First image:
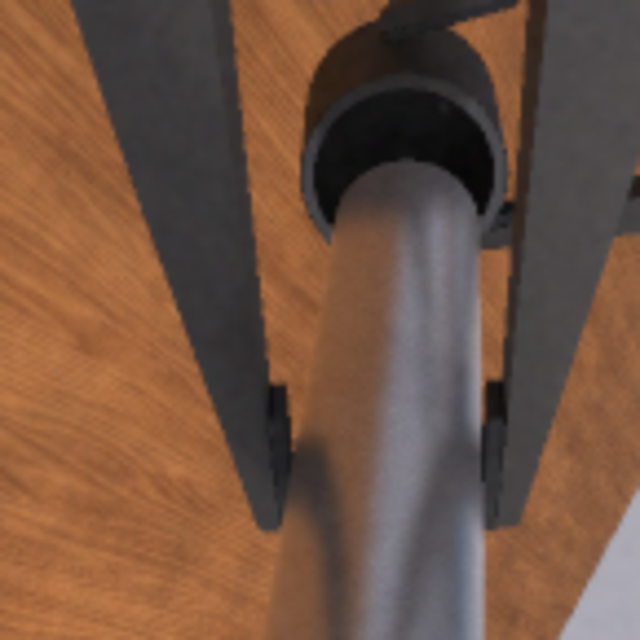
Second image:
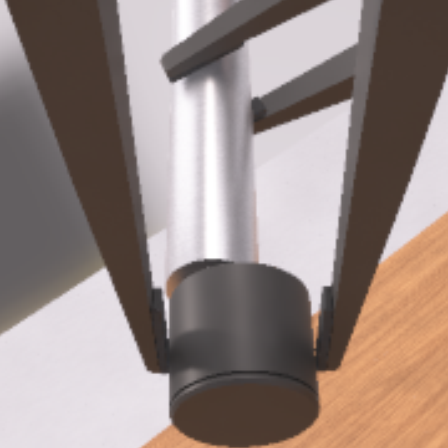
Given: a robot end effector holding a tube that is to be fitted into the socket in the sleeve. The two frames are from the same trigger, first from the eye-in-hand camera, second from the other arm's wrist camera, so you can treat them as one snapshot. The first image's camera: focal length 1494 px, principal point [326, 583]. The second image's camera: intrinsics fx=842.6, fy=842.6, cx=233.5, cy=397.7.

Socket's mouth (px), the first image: [403, 178]
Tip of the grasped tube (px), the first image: [406, 230]
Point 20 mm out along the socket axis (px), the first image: [406, 236]
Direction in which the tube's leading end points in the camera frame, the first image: [0.08, -0.61, 0.79]
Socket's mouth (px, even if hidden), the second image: [239, 303]
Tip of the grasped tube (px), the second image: [212, 289]
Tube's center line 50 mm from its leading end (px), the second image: [211, 130]
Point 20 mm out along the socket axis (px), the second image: [236, 229]
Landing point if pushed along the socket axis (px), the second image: [213, 308]
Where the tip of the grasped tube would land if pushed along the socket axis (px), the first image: [405, 216]

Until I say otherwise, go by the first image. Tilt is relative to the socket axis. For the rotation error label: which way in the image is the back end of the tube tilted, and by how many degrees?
Left, 3°

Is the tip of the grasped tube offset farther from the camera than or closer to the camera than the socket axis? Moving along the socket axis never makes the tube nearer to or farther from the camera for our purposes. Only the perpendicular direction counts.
Farther
